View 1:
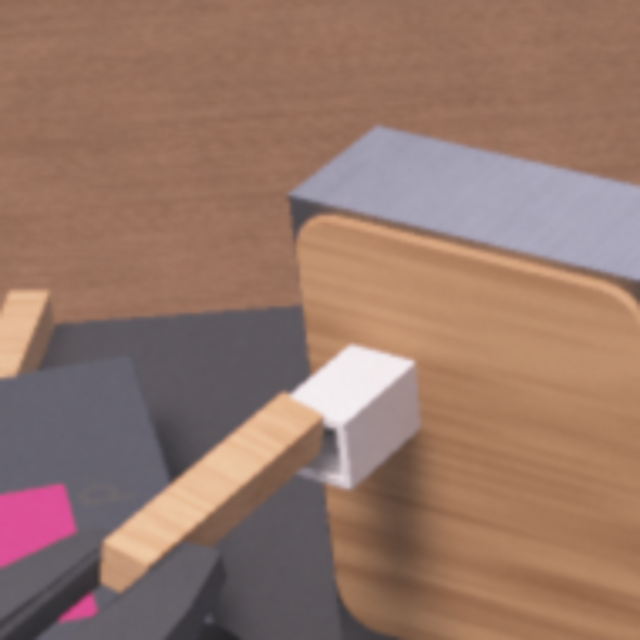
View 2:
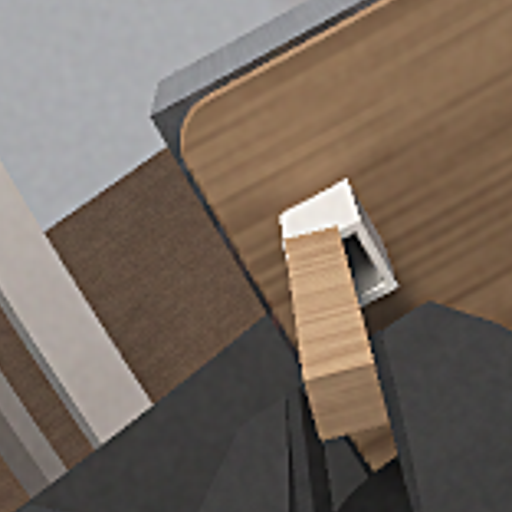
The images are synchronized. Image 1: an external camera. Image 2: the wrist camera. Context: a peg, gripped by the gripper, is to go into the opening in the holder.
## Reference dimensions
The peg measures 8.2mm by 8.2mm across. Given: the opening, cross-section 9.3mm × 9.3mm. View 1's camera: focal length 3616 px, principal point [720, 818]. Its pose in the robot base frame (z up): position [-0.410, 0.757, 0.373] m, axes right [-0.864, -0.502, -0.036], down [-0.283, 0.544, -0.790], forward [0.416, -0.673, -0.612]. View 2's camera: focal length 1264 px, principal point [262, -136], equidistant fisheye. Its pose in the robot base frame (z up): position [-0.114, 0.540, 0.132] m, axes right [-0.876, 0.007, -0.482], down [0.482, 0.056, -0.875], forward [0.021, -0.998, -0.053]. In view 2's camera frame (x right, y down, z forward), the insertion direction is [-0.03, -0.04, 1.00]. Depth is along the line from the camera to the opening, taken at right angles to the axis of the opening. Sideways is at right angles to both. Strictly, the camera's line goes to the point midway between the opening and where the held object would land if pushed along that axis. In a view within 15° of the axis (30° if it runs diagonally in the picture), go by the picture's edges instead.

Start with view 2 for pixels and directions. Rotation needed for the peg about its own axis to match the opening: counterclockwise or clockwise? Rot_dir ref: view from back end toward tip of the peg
Counterclockwise
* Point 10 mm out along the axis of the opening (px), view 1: [280, 477]
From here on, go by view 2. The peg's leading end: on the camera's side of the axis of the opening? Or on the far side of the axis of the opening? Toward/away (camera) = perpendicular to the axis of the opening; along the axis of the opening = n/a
Camera's side
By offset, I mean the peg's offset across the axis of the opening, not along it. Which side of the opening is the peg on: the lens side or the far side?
the lens side
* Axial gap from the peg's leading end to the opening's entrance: 0 mm
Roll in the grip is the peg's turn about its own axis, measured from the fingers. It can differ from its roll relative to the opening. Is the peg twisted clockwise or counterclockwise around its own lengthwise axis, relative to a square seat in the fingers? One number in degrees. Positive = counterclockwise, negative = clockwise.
-22
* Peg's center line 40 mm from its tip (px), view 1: [156, 545]
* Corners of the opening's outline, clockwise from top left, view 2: [300, 262], [355, 233], [384, 283], [329, 312]
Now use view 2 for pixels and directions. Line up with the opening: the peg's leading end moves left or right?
Right
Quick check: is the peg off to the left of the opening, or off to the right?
It's off to the left.
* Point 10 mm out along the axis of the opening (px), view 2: [348, 298]
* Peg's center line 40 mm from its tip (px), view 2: [340, 370]
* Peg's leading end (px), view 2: [317, 256]
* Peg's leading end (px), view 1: [301, 422]
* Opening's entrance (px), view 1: [315, 447]
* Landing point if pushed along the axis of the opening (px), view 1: [302, 422]
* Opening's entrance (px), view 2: [342, 273]
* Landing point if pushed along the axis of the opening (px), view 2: [317, 256]
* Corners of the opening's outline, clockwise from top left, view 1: [288, 416], [336, 429], [341, 478], [294, 465]
